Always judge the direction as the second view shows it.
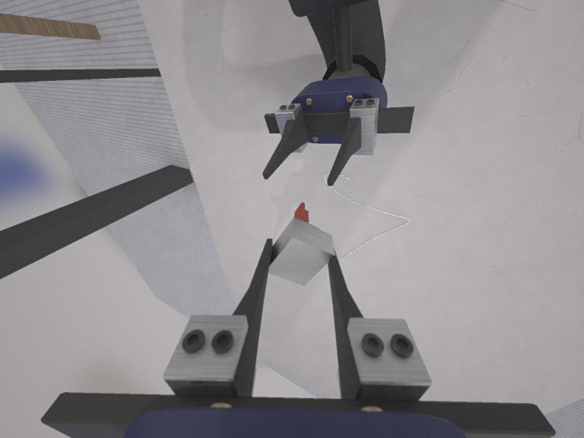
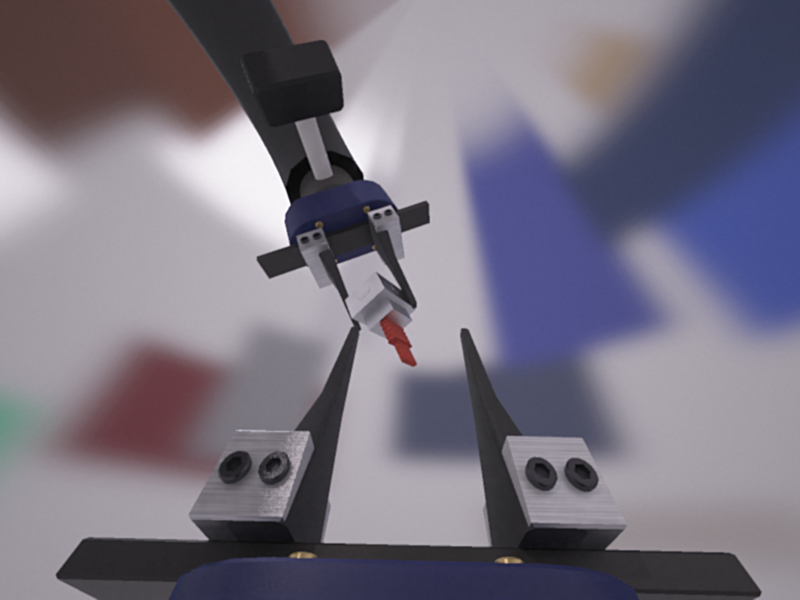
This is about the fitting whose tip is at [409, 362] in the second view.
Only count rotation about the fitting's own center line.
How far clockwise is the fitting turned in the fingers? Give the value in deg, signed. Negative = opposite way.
-30
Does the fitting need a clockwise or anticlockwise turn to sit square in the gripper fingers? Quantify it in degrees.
30 degrees clockwise
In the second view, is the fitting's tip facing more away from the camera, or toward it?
toward
